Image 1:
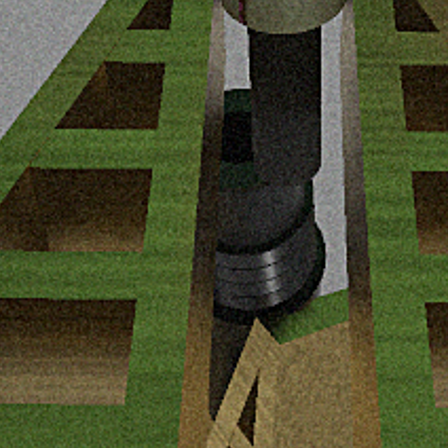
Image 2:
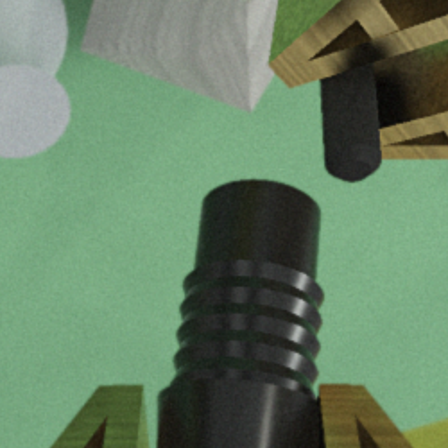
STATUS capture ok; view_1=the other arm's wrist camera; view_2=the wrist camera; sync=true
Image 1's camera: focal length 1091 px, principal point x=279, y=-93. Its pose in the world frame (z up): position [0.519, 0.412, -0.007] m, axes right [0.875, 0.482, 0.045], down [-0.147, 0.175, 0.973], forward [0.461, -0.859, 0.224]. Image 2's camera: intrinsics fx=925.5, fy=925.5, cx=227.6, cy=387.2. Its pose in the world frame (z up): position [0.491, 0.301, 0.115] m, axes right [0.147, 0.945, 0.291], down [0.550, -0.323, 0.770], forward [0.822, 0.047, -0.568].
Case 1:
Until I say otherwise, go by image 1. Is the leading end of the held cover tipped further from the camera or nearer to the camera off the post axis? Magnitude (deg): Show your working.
Leading end at x=238, y=136
30 mm back along its center line: x=255, y=284
If it were straight, that would be at x=248, y=316
The difference has a component of 30.4 px further from the camera
At about 6.92 px/mm, that's 30.4 / 6.92 = 4.4 mm
Its back end leans asin(4.4 / 30) = 8° that way, so its leading end points nearer to the camera
Final answer: Nearer, 8 degrees
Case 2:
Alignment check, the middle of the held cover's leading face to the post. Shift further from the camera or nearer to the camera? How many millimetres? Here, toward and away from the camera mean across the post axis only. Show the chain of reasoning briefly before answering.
Image 1: leading end at x=238, y=136, post at x=287, y=170
Image 2: leading end at x=261, y=210, post at x=353, y=171
Let g be the gap along the axis, d the offset away from image 1's camera, and s the offset to the right in image 1
s ≈ -4.8 mm
In image 1 it looks -3.6 mm out along the axis: 0.69 g - 0.73 d - 0.02 s = -3.6
In image 2 it looks 3.1 mm out along the axis: 0.79 g + 0.26 d + 0.56 s = 3.1
Solving: g = 4.3 mm, d = 9.1 mm
Final answer: Nearer, 9.1 mm
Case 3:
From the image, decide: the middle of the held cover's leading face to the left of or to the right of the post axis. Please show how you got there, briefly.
Leading end at x=238, y=136, post at x=287, y=170
Gap along the axis ≈ 4.4 mm
Pushed straight on, it lands at x=236, y=105
Its miss has a component of 48.4 px to the left
Scale that way ≈ 10.01 px/mm
Offset = 48.4 / 10.01 = 4.8 mm
Final answer: Left
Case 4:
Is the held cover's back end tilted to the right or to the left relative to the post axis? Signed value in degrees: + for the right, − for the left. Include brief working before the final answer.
Leading end at x=238, y=136
30 mm back along its center line: x=255, y=284
If it were straight, that would be at x=248, y=316
The difference has a component of 8.7 px to the right
At about 8.19 px/mm, that's 8.7 / 8.19 = 1.1 mm
Its back end leans asin(1.1 / 30) = 2° that way, so its leading end points to the left
Final answer: 2
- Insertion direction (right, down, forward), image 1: [-0.02, -0.84, -0.54]
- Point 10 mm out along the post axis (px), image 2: x=359, y=245
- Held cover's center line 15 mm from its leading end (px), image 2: x=248, y=334
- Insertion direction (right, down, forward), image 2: [0.00, -0.90, 0.43]
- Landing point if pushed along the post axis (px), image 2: x=260, y=178
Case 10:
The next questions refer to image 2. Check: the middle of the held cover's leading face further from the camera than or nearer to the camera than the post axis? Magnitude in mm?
Further, 0.1 mm
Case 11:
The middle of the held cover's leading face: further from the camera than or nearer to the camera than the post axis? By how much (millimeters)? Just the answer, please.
Further, 0.1 mm
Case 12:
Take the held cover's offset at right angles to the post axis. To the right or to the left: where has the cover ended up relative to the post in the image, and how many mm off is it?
To the left, 10.5 mm
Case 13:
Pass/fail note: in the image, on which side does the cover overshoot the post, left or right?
Left
